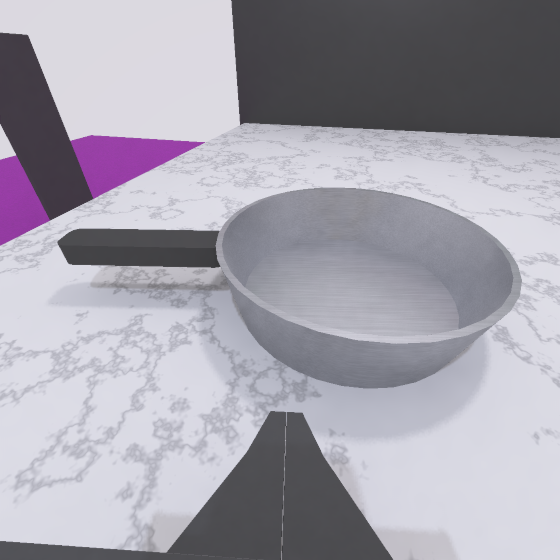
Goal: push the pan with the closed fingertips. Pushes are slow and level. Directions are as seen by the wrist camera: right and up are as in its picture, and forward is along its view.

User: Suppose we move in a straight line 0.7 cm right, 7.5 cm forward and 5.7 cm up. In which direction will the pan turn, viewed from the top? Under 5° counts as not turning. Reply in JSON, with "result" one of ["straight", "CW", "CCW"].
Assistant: {"result": "CW"}

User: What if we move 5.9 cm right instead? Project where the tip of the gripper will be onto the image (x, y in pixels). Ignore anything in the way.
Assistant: [437, 420]
